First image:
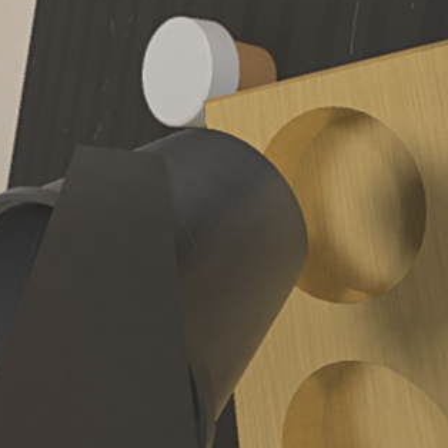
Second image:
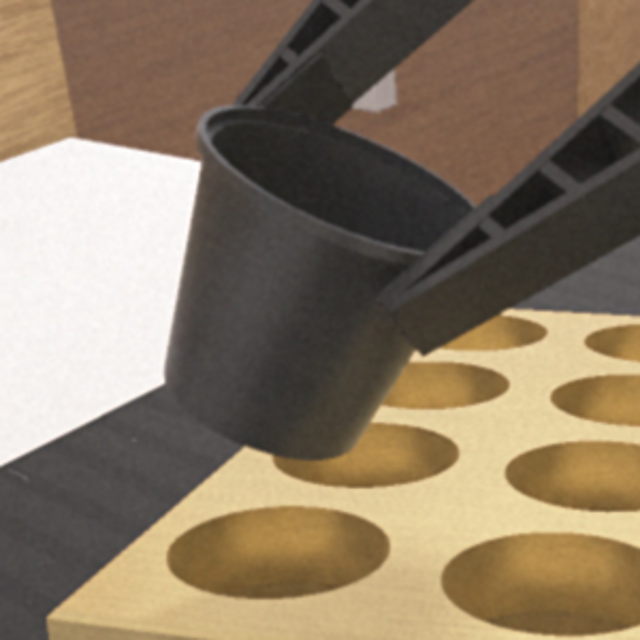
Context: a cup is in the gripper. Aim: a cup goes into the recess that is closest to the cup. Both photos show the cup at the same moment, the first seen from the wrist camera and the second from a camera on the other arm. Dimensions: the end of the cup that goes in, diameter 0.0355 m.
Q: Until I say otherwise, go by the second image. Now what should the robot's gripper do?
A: Swing the cup's tail end 22 degrees to the left and 12 degrees away from the viewer, pivoting on its leading end. Shift the cup 5.9 mm away from the viewer. Then push it straight in.
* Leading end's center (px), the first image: (222, 216)
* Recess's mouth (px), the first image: (332, 202)
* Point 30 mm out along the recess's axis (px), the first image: (249, 205)
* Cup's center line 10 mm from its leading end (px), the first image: (191, 241)
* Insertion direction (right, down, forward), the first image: [0.68, 0.13, 0.72]
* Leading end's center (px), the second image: (264, 398)
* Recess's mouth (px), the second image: (279, 549)
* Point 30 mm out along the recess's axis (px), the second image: (270, 393)
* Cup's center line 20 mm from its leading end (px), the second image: (303, 297)
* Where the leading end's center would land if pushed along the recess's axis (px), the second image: (273, 563)
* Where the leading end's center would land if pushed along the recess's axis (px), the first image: (309, 211)
